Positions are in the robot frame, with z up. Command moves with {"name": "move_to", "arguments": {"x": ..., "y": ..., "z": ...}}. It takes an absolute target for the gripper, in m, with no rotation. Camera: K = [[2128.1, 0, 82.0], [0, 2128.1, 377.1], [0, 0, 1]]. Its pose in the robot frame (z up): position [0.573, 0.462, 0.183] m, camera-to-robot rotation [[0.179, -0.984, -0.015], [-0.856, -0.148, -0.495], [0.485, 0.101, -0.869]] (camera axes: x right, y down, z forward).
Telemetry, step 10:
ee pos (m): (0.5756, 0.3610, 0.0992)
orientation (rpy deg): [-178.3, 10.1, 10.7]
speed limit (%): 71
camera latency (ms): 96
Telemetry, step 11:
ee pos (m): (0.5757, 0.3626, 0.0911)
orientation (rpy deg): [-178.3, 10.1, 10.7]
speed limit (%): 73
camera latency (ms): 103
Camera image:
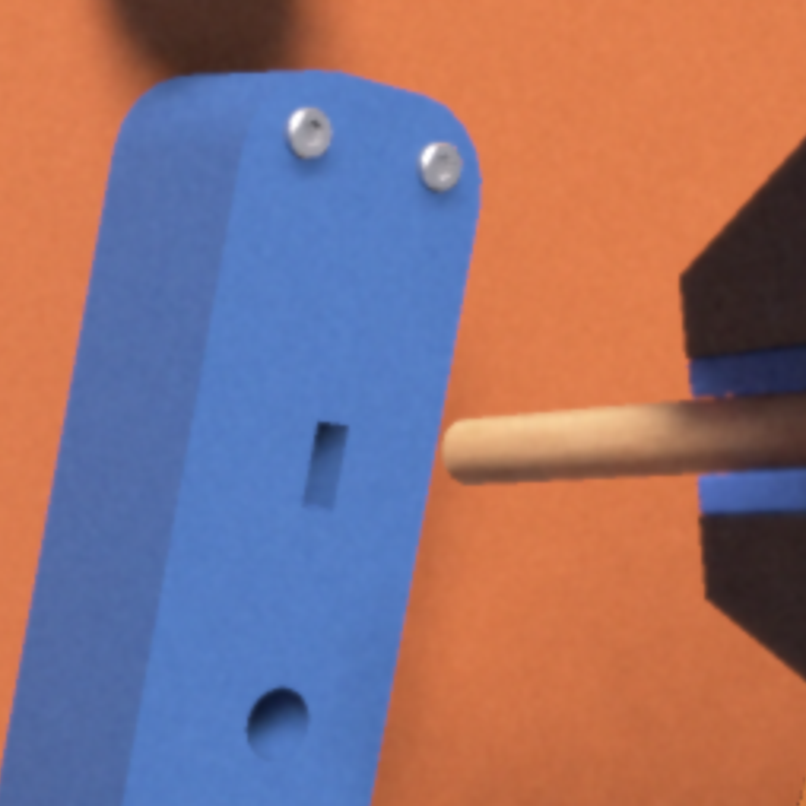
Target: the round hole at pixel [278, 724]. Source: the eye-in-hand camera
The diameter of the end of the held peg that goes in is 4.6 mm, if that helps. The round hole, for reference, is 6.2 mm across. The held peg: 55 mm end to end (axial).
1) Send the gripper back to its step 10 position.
{"name": "move_to", "arguments": {"x": 0.5756, "y": 0.3610, "z": 0.0992}}
